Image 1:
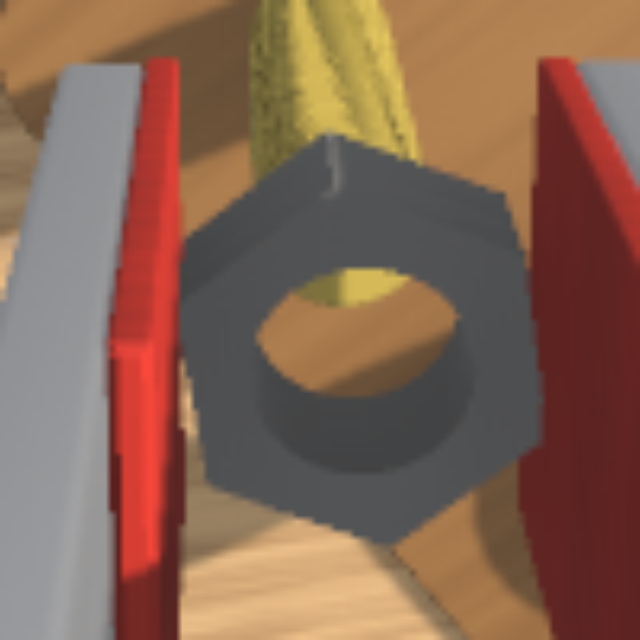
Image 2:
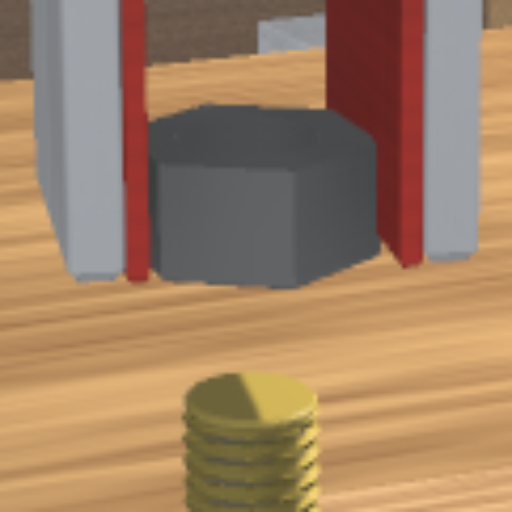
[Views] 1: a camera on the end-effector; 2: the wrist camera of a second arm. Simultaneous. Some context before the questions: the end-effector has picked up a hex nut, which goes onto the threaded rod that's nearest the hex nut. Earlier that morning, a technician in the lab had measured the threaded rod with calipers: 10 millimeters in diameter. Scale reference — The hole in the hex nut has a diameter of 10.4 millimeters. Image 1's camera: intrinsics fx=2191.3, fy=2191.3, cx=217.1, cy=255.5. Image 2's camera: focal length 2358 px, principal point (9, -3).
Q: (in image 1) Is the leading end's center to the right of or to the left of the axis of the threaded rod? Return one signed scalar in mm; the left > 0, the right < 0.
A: 0.0
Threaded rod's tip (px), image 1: (343, 227)
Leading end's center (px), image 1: (353, 302)
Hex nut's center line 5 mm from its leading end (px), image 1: (358, 343)
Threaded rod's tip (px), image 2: (250, 395)
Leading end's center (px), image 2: (249, 250)
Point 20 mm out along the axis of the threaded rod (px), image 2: (248, 129)
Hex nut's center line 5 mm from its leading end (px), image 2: (248, 183)
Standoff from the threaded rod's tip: 11.0 mm
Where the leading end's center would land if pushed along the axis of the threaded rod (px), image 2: (250, 394)
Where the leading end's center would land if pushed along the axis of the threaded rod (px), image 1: (343, 225)
